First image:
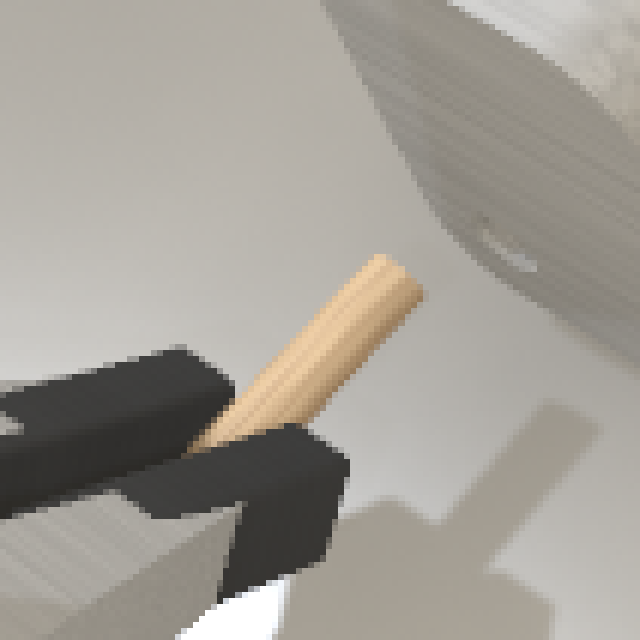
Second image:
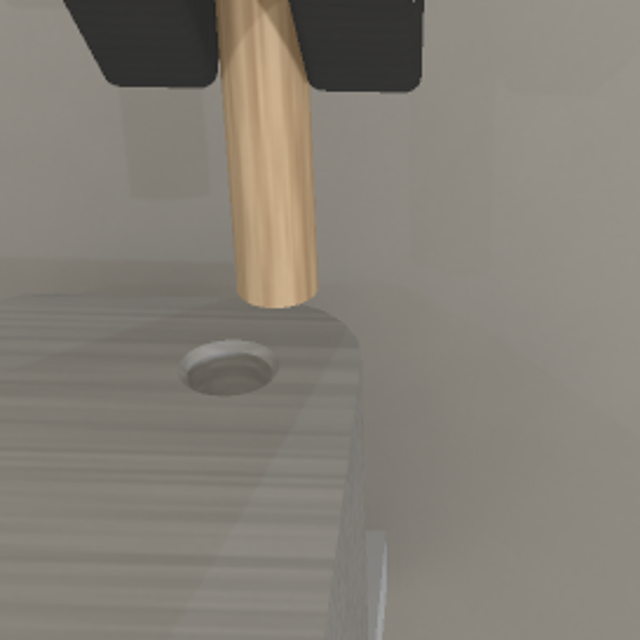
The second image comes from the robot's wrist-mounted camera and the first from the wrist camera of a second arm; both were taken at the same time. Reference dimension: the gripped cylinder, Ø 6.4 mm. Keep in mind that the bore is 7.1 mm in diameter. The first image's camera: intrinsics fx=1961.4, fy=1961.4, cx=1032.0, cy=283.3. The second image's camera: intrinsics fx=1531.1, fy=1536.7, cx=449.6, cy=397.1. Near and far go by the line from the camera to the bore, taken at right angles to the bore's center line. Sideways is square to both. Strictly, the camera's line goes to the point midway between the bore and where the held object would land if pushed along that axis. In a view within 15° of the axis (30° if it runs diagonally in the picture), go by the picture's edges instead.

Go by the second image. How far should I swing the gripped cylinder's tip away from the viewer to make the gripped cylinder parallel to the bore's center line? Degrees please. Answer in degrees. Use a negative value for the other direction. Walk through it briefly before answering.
Tip at (277, 287)
20 mm back along its center line: (263, 45)
If it were straight, that would be at (263, 45)
The difference has a component of 0.0 px away from the viewer
At about 5.23 px/mm, that's 0.0 / 5.23 = 0.0 mm
Its tail end leans asin(0.0 / 20) = 0° that way
=> 0
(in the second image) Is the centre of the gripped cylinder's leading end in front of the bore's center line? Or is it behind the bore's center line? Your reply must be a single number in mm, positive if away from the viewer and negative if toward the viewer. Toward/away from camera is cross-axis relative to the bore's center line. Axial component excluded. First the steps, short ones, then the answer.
The second image: tip at (277, 287), bore at (228, 367)
The first image: tip at (399, 276), bore at (504, 243)
Let g be the gap along the axis, d the offset away from the second image's camera, and s the offset to the right in the second image
s ≈ 4.4 mm
In the second image it looks 6.0 mm out along the axis: 0.84 g + 0.54 d - 0.01 s = 6.0
In the first image it looks -5.3 mm across the axis (right is positive): 0.66 d - 0.75 s = -5.3
Solving: g = 9.1 mm, d = -3.0 mm
=> -3.0
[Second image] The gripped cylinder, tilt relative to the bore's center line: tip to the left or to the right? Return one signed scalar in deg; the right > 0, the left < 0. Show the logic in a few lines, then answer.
Tip at (277, 287)
20 mm back along its center line: (263, 45)
If it were straight, that would be at (263, 45)
The difference has a component of 0.0 px to the right
At about 13.98 px/mm, that's 0.0 / 13.98 = 0.0 mm
Its tail end leans asin(0.0 / 20) = 0° that way
=> 0
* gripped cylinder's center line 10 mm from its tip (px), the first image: (328, 351)
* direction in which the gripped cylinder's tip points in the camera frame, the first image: [0.55, -0.73, 0.42]
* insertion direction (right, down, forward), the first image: [0.55, -0.73, 0.42]
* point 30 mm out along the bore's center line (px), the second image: (200, 21)
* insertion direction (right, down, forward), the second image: [-0.01, 0.83, 0.56]
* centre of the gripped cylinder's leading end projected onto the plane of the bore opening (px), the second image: (283, 383)
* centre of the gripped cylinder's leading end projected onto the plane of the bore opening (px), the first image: (461, 209)
